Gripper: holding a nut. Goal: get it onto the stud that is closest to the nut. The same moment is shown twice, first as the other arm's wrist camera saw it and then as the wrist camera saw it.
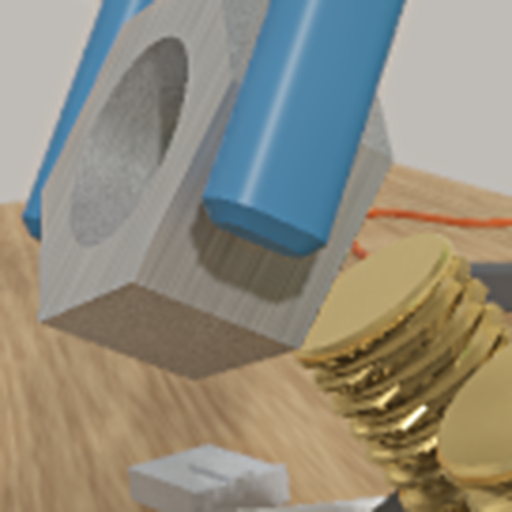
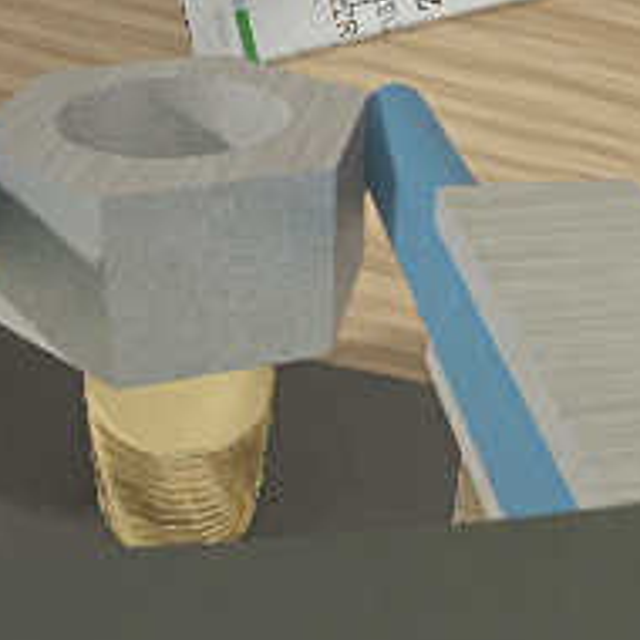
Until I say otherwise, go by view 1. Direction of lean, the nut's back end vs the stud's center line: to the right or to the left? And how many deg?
left, 26°

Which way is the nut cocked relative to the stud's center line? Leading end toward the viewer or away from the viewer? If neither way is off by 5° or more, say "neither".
away

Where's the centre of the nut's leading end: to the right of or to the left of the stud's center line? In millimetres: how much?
left, 2.6 mm

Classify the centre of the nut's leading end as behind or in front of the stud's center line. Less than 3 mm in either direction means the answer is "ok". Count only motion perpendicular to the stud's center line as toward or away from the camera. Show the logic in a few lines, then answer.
View 1: leading end at (281,210), stud at (366,289)
View 2: leading end at (179,286), stud at (179,368)
Let g be the gap along the axis, d the offset away from view 1's camera, and s the offset to the right in view 1
s ≈ -2.6 mm
In view 1 it looks 13.1 mm out along the axis: 0.95 g + 0.31 d = 13.1
In view 2 it looks -0.1 mm across the axis (right is positive): 0.93 d - 0.37 s = -0.1
Solving: g = 14.2 mm, d = -1.1 mm
=> ok

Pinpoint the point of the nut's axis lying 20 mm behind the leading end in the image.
(130,141)

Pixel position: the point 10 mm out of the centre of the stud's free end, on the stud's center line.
(318,223)

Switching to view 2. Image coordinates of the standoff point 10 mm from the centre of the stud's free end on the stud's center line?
(180,327)

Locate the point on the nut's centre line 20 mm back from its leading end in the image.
(172,117)

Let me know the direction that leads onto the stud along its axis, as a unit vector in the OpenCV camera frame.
[-0.12, 0.61, 0.78]

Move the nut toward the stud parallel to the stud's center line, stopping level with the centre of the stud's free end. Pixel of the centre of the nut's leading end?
(178,347)

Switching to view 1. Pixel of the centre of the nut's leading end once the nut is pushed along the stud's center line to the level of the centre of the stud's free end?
(350,305)
